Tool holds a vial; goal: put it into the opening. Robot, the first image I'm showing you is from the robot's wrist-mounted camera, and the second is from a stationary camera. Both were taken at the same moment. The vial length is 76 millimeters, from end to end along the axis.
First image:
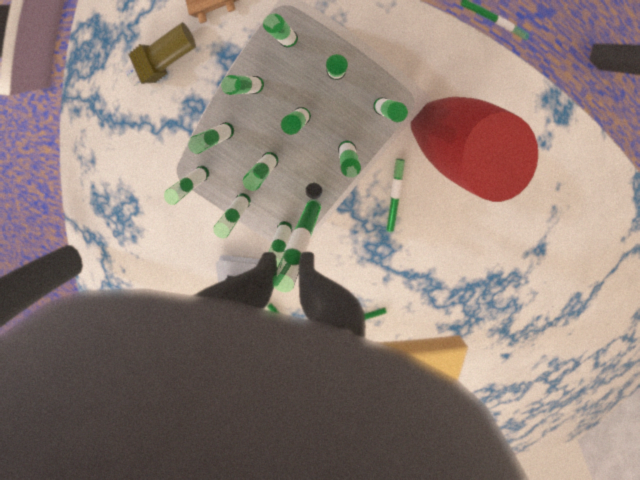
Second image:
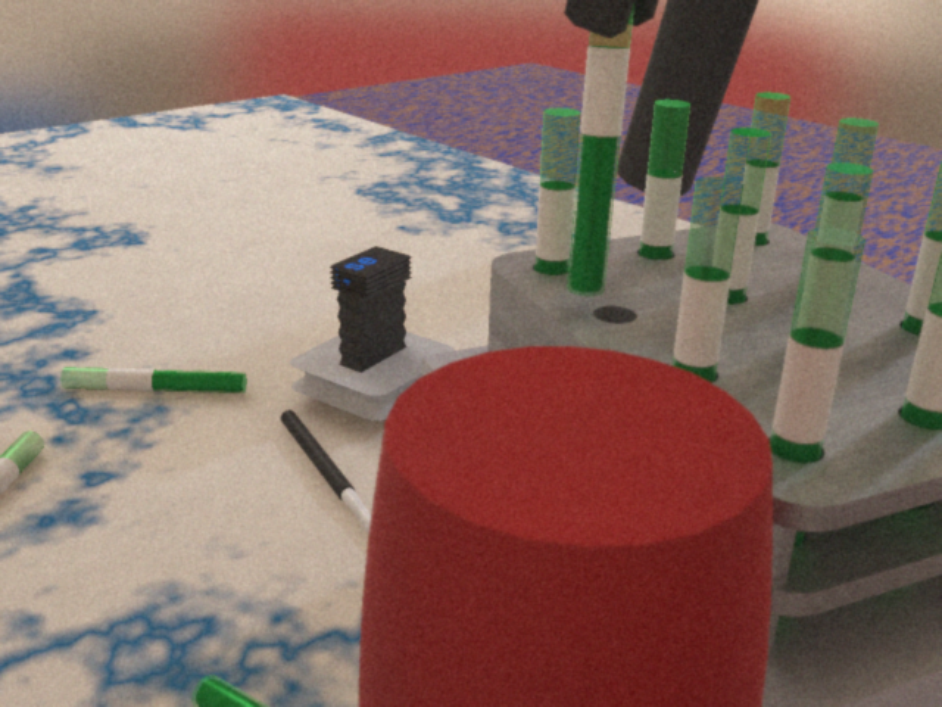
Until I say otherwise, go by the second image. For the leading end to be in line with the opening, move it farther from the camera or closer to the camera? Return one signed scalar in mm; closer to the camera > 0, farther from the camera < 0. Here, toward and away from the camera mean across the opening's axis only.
3
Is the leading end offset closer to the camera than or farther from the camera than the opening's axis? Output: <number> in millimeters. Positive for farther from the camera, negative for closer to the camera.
3
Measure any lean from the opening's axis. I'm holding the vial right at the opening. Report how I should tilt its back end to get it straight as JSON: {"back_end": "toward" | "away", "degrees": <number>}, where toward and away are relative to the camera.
{"back_end": "toward", "degrees": 6}
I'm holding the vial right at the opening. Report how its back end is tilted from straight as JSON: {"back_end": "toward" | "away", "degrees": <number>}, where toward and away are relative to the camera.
{"back_end": "away", "degrees": 6}
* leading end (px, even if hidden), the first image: [314, 205]
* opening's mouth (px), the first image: [313, 190]
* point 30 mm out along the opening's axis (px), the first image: [310, 210]
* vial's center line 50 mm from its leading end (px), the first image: [296, 248]
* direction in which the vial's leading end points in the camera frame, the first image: [0.15, -0.50, 0.85]
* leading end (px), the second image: [585, 291]
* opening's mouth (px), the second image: [615, 314]
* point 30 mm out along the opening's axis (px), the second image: [626, 194]
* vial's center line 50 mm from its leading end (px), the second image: [605, 80]
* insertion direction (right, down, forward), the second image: [-0.02, 0.90, 0.44]
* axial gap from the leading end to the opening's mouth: 4 mm
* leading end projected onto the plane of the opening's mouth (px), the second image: [584, 307]
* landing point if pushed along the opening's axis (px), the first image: [314, 203]
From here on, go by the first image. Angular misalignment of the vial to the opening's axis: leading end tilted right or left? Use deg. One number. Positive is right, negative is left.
5
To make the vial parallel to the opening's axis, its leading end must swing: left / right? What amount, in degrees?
left, 5°
